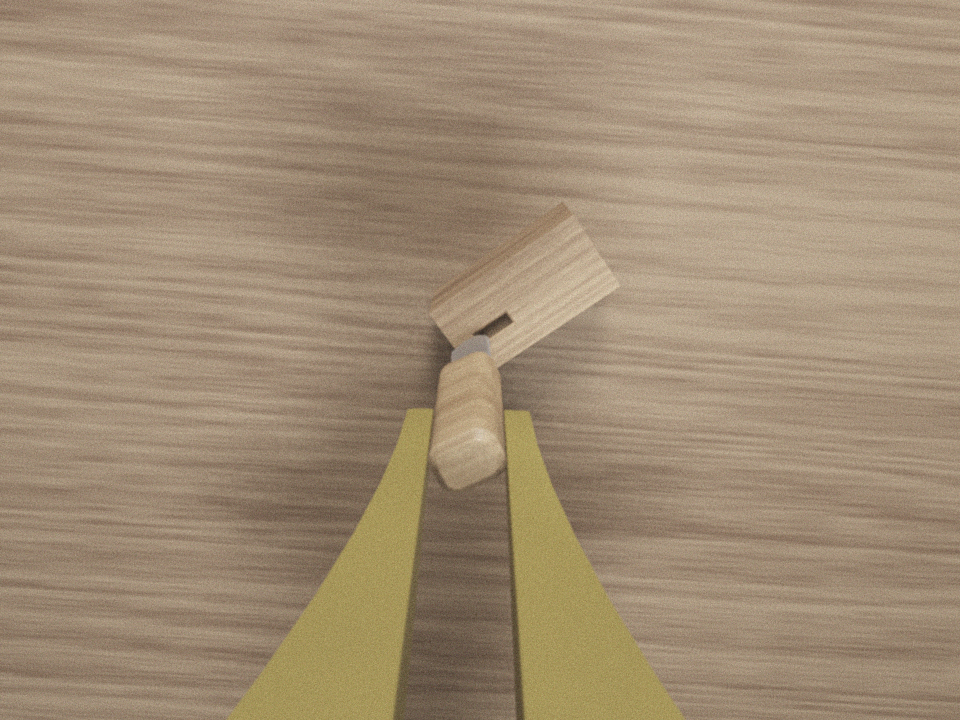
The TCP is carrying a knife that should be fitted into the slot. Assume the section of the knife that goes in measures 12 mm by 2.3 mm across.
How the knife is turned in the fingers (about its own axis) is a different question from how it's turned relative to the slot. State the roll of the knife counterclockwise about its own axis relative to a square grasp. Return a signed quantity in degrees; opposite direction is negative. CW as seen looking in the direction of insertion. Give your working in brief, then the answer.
Across its leading end, its midline runs from (464, 343) to (478, 336)
Square in the fingers, that would run from (463, 339) to (478, 340)
So it's rolled about 27° counterclockwise
=> 27
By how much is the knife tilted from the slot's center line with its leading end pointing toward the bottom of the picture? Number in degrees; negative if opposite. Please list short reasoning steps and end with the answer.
Leading end at (471, 339)
50 mm back along its center line: (469, 392)
If it were straight, that would be at (469, 392)
The difference has a component of 0.0 px toward the top of the picture
At about 3.61 px/mm, that's 0.0 / 3.61 = 0.0 mm
Its tail end leans asin(0.0 / 50) = 0° that way
=> 0
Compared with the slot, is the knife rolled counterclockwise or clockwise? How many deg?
Clockwise, 9 degrees
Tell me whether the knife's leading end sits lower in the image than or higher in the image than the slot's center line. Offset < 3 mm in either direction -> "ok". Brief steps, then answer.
Leading end at (471, 339), slot at (493, 329)
Gap along the axis ≈ 26.5 mm
Pushed straight in, it lands at (472, 318)
Its miss has a component of 10.2 px toward the top of the picture
Scale that way ≈ 2.77 px/mm
Offset = 10.2 / 2.77 = 3.7 mm
=> Higher
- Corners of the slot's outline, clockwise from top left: (472, 335), (506, 312), (513, 323), (480, 345)
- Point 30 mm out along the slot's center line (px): (494, 354)
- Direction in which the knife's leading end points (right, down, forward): [0.00, -0.30, 0.95]
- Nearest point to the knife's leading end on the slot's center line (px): (494, 351)
